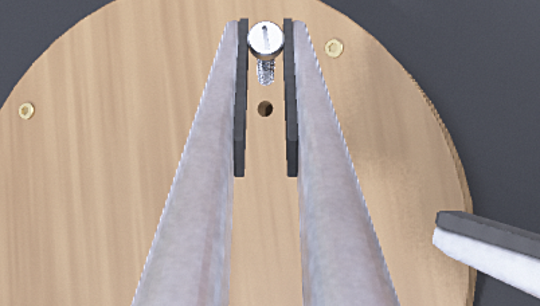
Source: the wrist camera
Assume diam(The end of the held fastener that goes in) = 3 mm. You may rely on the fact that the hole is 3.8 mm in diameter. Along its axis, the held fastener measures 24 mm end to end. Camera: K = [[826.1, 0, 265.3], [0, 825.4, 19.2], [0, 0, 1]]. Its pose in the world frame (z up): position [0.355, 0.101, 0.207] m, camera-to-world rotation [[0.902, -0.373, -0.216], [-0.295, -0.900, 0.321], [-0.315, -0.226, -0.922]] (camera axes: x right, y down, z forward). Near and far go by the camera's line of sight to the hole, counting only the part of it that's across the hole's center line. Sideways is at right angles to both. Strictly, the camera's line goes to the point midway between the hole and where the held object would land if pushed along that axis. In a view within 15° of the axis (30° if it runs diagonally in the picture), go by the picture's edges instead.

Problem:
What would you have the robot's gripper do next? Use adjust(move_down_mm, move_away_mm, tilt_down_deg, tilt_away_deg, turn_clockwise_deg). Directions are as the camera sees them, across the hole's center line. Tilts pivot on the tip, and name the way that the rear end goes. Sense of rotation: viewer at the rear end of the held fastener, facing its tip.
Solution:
adjust(5.7, 12.1, 12, 15, 0)
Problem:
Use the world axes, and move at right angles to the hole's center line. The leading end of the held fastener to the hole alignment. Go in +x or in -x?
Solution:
-x
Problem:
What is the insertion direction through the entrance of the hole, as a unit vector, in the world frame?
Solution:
[0.00, 0.00, -1.00]
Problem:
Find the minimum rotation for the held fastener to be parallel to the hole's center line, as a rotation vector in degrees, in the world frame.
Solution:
[-1, -19, 0]
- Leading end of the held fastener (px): (265, 78)
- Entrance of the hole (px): (265, 108)
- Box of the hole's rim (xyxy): [257, 100, 273, 117]
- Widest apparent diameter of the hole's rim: 17 px
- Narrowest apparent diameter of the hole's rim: 15 px
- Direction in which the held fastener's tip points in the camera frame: [0.00, 0.32, 0.95]
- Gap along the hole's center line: 40.0 mm
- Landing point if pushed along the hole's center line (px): (321, 106)
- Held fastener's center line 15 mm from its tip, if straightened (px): (237, 63)
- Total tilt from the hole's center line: 19°
